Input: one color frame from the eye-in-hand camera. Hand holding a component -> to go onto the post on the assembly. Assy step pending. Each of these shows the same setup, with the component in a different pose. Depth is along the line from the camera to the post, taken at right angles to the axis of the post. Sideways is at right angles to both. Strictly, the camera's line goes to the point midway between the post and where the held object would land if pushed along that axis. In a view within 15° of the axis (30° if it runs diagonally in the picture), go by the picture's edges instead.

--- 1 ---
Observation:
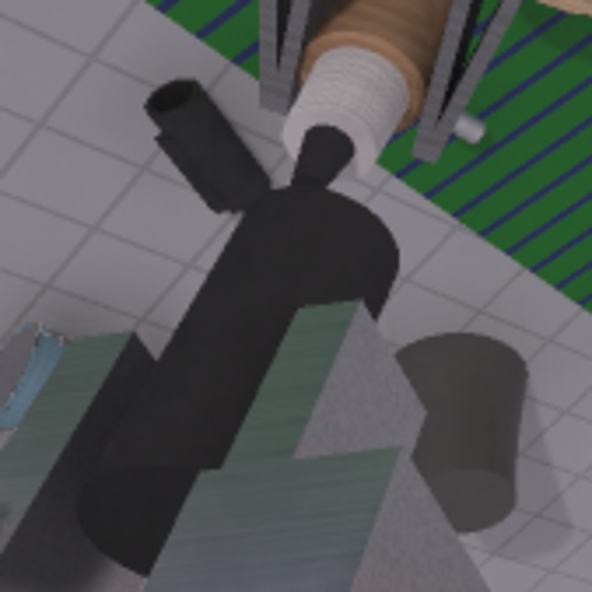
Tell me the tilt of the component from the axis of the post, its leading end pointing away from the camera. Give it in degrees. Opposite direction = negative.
0

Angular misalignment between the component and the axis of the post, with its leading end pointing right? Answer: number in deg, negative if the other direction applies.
0
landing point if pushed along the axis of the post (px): (346, 196)

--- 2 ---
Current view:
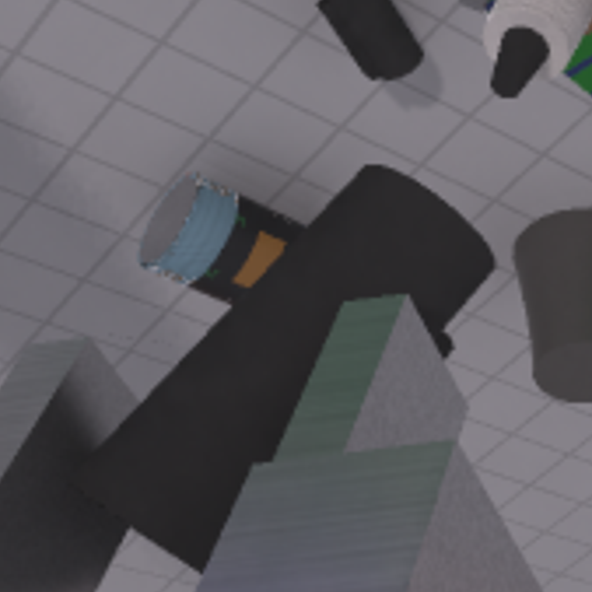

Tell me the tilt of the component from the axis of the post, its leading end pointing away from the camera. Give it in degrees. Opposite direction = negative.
-27

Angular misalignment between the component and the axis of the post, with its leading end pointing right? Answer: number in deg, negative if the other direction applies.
14
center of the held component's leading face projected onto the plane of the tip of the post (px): (504, 74)

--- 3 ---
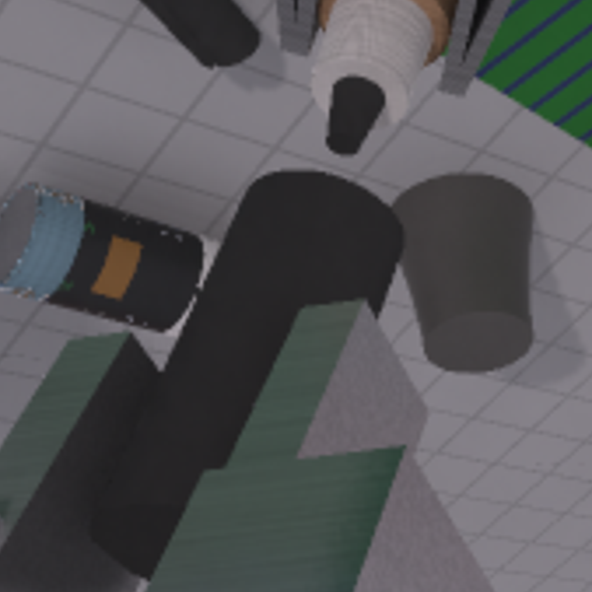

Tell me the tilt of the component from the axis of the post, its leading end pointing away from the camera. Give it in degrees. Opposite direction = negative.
-3

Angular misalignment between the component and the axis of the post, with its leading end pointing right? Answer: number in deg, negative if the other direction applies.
3
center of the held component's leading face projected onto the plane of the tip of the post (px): (347, 157)

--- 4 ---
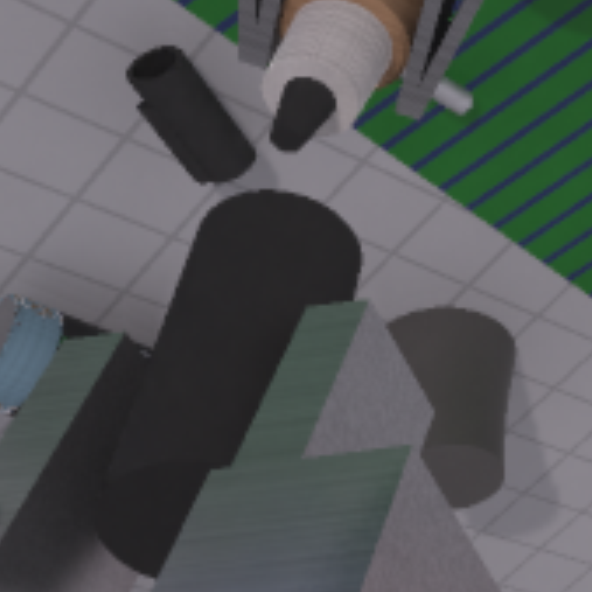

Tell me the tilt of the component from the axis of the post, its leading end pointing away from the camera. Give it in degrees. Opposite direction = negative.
6

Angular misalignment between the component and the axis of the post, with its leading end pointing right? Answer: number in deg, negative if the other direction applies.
-6
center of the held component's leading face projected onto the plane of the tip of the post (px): (306, 202)

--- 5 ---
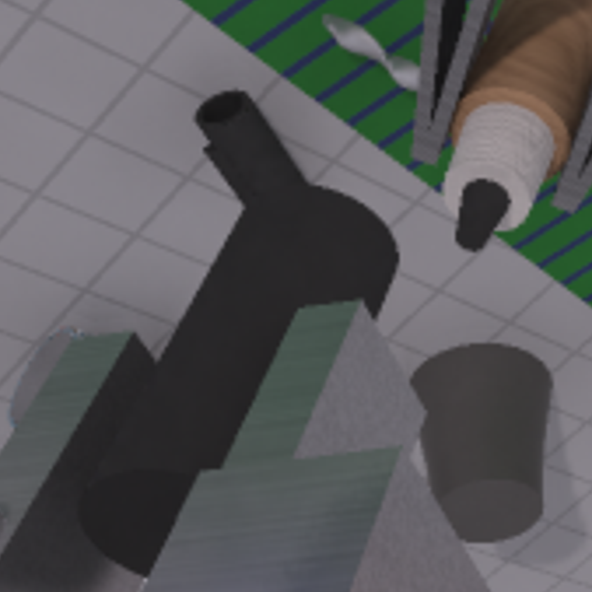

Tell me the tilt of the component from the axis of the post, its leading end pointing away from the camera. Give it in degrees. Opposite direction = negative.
-1

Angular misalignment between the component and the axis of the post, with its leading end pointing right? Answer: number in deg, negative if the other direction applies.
-1
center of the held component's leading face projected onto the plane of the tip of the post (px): (349, 185)

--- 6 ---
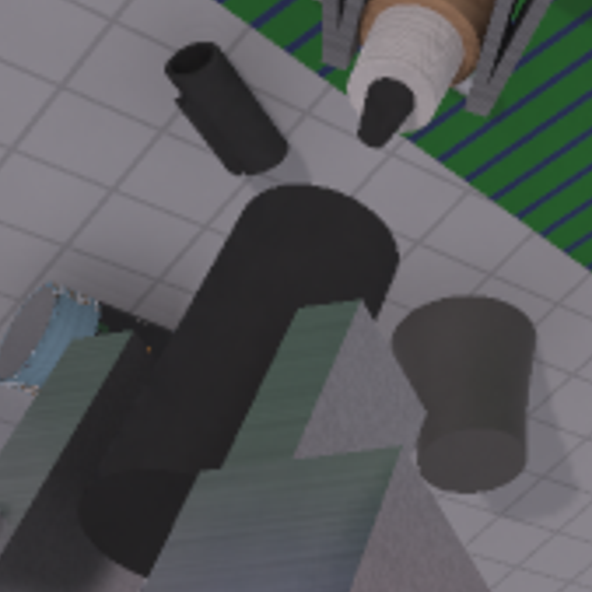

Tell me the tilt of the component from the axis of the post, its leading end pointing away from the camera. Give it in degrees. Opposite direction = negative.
0

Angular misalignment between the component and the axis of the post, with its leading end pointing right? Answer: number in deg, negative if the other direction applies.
0
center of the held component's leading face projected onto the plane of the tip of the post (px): (372, 136)

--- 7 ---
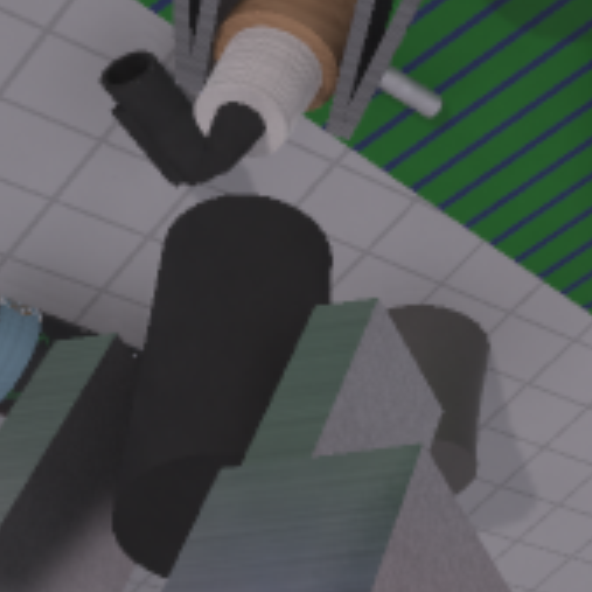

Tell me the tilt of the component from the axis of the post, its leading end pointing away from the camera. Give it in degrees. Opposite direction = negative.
11

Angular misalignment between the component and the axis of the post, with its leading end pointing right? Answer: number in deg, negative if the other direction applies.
-11
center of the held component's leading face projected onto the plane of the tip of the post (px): (298, 165)
